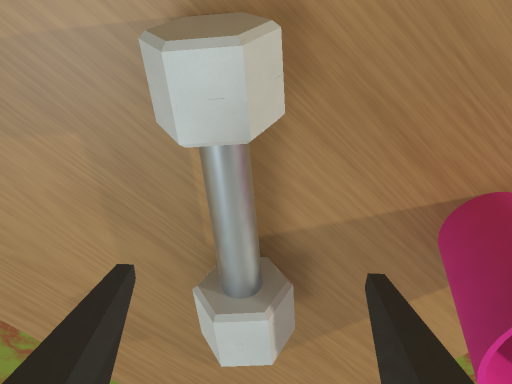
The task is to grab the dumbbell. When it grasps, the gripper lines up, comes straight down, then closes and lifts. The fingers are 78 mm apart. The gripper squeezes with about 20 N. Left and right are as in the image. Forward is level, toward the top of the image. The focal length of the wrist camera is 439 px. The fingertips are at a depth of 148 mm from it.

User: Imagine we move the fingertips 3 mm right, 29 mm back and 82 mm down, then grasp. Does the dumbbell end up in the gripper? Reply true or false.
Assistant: true

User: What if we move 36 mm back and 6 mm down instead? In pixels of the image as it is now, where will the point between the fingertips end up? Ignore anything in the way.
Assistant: (251, 332)

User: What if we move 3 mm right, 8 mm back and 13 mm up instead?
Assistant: (259, 321)

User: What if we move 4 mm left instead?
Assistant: (239, 275)

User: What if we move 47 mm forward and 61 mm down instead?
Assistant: (254, 81)

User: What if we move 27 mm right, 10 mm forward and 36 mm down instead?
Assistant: (322, 194)

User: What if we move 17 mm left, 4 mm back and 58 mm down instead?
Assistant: (217, 193)

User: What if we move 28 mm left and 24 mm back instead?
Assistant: (174, 322)

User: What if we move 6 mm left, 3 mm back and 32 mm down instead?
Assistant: (238, 224)
